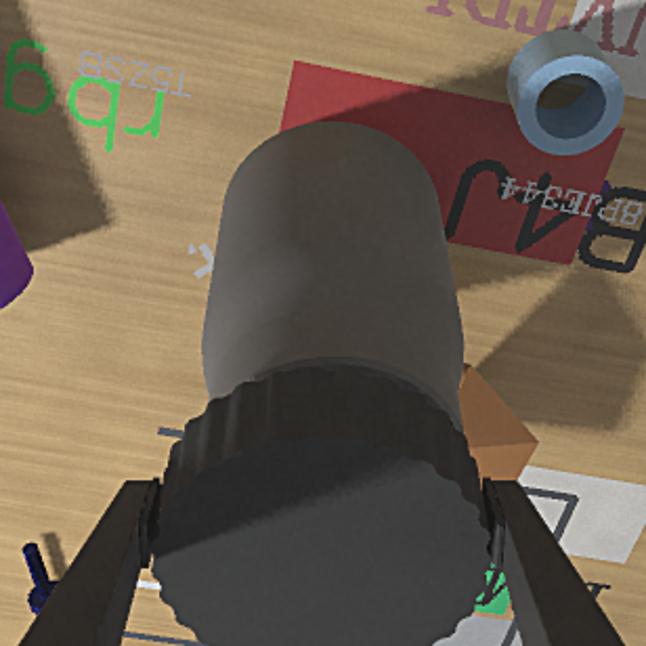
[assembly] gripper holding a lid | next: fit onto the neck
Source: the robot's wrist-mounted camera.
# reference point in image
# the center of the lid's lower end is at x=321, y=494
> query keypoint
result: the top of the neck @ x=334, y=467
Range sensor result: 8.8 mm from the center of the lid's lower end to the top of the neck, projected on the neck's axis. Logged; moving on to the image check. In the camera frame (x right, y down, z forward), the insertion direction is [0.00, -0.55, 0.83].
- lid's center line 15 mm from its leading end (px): x=321, y=557
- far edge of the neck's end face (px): x=334, y=557
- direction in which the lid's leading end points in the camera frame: [0.00, -0.55, 0.83]
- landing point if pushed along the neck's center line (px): x=321, y=461
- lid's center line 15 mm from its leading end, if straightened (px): x=321, y=557
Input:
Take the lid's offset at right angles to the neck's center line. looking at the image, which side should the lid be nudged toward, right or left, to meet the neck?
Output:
right
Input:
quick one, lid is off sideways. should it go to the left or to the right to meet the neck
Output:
to the right
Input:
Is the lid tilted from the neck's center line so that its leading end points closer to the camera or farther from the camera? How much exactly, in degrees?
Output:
0°
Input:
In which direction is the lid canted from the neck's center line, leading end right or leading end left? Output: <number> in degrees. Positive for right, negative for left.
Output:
0
